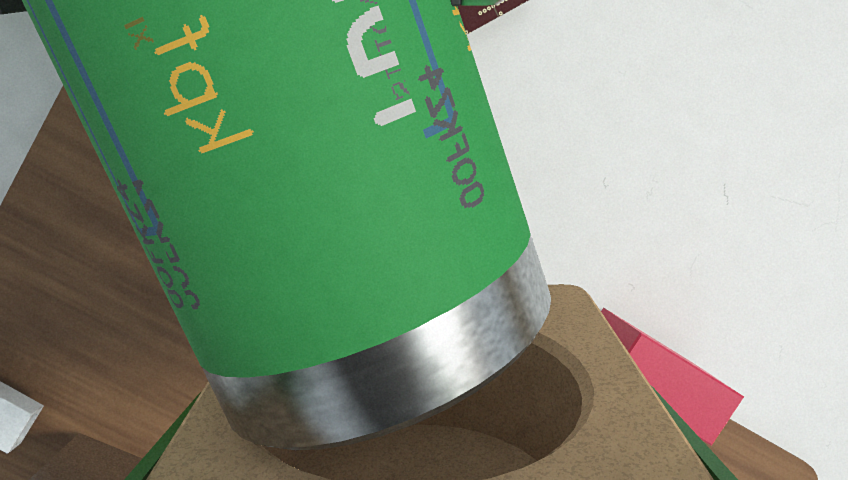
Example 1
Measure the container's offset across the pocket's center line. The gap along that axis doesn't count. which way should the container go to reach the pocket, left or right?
right

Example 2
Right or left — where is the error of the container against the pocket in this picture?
Left

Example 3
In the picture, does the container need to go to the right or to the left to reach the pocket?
It needs to go to the right.

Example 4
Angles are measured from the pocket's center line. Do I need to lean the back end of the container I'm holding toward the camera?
Yes.

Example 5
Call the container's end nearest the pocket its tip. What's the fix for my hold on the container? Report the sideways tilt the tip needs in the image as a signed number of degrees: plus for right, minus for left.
-19°

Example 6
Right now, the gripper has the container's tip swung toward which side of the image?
Right

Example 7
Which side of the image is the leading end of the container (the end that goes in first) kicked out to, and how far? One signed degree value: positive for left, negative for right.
-19°

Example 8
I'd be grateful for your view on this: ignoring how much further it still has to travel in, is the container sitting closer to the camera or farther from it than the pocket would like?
closer
